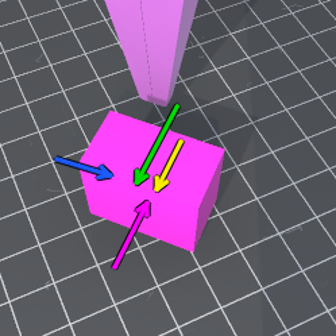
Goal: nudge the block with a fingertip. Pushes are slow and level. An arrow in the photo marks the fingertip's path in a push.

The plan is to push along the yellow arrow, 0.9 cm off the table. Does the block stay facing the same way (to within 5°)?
Yes
